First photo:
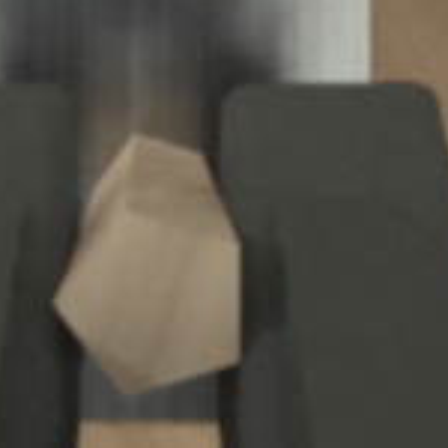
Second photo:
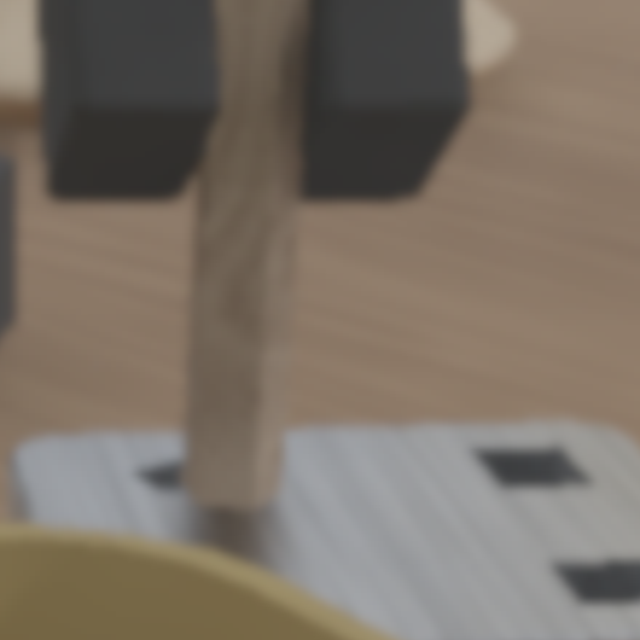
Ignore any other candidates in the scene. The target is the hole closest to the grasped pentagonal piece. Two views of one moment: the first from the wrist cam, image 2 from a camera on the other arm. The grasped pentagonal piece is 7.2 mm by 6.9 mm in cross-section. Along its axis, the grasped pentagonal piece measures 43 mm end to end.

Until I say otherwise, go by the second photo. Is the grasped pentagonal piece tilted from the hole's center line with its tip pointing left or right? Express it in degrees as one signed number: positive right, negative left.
-1
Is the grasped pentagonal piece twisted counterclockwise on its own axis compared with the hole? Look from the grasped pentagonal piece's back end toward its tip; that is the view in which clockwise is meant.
No
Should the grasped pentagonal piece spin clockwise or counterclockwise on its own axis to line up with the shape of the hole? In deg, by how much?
18 deg counterclockwise
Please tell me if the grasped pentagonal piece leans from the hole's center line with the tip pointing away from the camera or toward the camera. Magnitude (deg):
1 deg away
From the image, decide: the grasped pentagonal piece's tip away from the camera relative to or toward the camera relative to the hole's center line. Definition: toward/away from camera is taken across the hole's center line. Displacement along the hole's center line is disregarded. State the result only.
Toward
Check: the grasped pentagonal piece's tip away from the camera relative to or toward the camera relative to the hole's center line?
Toward
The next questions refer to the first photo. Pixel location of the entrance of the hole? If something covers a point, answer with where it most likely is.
(184, 260)
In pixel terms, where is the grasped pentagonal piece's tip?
(153, 189)
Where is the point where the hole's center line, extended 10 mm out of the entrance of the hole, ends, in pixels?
(191, 289)
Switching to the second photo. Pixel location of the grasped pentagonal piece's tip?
(229, 492)
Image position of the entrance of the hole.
(190, 476)
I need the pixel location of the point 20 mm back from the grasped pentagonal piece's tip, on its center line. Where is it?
(243, 216)
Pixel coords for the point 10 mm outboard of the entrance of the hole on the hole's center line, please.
(194, 341)
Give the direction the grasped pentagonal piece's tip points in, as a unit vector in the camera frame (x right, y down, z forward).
[-0.02, 0.92, 0.38]
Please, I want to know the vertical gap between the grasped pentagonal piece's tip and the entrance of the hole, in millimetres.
0
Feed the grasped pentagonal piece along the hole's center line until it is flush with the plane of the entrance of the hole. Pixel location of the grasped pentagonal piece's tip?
(229, 496)
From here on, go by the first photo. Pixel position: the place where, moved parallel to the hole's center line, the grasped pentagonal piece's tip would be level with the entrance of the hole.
(153, 188)
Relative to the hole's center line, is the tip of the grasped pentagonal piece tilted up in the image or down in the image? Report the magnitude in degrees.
1 deg down
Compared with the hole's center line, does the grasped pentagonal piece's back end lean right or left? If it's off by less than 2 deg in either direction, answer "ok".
ok
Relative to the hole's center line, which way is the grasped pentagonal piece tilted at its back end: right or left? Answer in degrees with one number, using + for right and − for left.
-1
